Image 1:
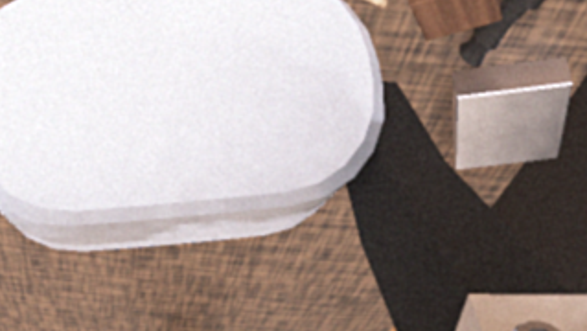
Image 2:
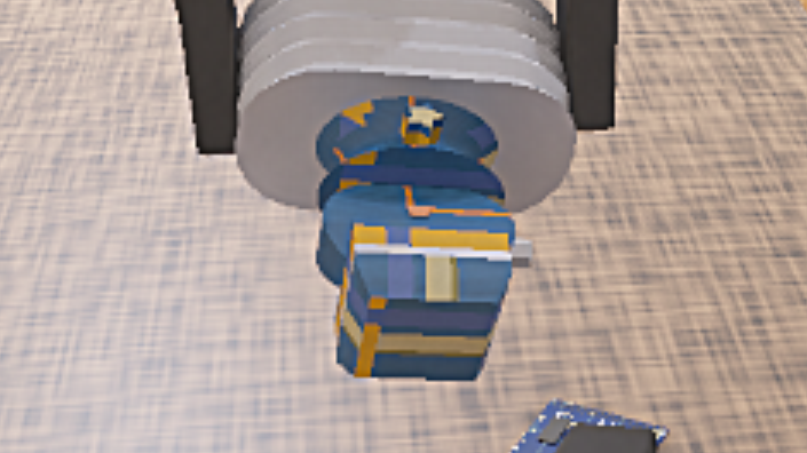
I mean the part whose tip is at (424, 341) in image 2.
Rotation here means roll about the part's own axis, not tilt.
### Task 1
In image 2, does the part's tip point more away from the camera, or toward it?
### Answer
Toward
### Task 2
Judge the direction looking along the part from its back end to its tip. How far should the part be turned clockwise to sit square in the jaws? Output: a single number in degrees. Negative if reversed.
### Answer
10
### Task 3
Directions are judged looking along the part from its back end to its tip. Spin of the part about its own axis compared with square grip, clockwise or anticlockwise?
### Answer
Anticlockwise
